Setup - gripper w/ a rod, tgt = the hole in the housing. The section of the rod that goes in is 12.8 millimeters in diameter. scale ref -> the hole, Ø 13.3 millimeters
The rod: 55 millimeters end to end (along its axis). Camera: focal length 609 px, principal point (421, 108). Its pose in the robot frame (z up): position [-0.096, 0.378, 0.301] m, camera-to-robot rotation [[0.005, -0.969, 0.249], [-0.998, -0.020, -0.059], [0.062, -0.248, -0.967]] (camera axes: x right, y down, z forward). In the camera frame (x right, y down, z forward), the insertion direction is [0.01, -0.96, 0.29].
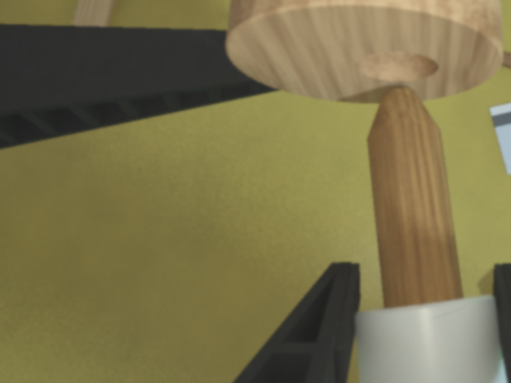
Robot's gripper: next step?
Swing the rod's back end 7 degrees left, pivoting on its tip. Shift the rod 10.0 mm to the near side. Then slide it straight in.
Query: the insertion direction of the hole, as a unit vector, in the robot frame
[1.00, 0.00, -0.04]
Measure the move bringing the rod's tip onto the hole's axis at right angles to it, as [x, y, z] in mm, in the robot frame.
[0.4, 0.5, 10.0]
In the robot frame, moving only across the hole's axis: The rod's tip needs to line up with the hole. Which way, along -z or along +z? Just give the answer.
+z
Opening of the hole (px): (397, 67)
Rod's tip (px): (398, 93)
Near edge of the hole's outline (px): (397, 51)
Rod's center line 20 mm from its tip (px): (412, 206)
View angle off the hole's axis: 69 degrees
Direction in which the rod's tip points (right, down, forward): [-0.12, -0.95, 0.28]
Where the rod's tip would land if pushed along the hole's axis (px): (398, 87)
